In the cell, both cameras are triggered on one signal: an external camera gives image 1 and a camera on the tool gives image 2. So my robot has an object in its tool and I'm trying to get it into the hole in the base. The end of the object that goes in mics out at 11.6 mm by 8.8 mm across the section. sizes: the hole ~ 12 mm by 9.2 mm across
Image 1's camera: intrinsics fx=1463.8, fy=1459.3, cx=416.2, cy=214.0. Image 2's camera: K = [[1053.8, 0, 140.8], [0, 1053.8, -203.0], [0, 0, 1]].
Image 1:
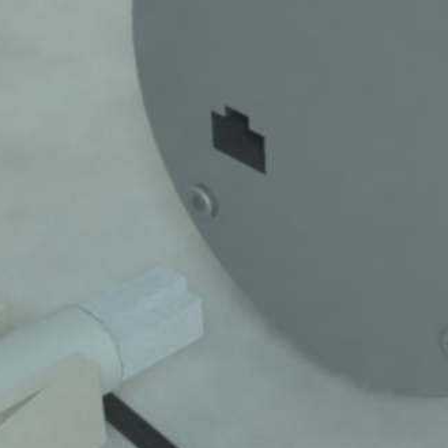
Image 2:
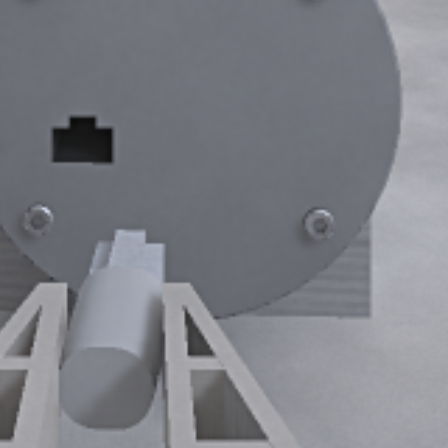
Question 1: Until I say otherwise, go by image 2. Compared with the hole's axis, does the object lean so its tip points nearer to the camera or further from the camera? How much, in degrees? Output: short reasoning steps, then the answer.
Tip at (131, 261)
30 mm back along its center line: (112, 351)
If it were straight, that would be at (122, 351)
The difference has a component of 2.0 px further from the camera
At about 6.82 px/mm, that's 2.0 / 6.82 = 0.3 mm
Its tail end leans asin(0.3 / 30) = 1° that way, so its tip points nearer to the camera
Final answer: Nearer, 1 deg

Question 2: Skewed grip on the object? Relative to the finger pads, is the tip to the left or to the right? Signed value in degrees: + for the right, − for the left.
5

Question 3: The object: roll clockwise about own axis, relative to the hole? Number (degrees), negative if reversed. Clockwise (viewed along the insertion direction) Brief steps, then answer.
Across its tip, its midline runs from (98, 260) to (164, 262)
Matched to the hole, that would run from (98, 260) to (164, 262)
So it's rolled about 0°
Final answer: 0

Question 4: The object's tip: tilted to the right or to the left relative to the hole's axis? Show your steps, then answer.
Tip at (131, 261)
30 mm back along its center line: (112, 351)
If it were straight, that would be at (122, 351)
The difference has a component of 9.5 px to the left
At about 6.86 px/mm, that's 9.5 / 6.86 = 1.4 mm
Its tail end leans asin(1.4 / 30) = 3° that way, so its tip points to the right
Final answer: Right

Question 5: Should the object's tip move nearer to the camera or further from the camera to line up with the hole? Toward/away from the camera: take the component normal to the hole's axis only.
Nearer
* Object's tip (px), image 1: (178, 299)
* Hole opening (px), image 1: (238, 142)
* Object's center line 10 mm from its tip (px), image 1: (122, 329)
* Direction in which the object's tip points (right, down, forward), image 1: [0.69, -0.39, 0.61]
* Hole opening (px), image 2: (82, 145)
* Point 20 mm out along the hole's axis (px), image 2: (72, 182)
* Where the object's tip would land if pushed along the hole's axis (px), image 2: (136, 210)
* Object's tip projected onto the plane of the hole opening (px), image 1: (288, 235)

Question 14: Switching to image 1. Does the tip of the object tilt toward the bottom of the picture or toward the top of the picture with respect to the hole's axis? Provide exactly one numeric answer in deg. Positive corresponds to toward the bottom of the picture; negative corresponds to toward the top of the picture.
2

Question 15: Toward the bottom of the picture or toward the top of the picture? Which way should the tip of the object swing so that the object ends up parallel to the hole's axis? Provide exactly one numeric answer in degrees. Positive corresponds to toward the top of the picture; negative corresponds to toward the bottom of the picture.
2
